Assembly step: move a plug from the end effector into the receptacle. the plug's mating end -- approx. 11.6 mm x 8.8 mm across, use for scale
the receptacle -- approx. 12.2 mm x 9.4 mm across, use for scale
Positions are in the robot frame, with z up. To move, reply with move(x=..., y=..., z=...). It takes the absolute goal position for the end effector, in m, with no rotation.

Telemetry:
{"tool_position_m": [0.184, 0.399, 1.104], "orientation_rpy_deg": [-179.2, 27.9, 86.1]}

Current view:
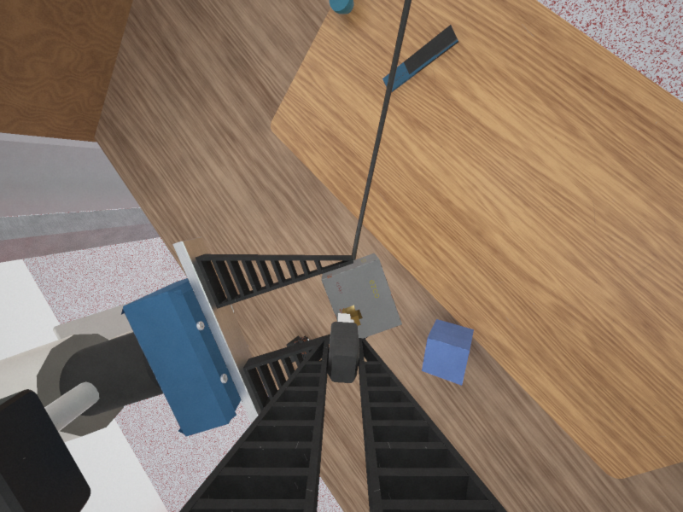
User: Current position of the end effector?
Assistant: [0.184, 0.399, 1.104]
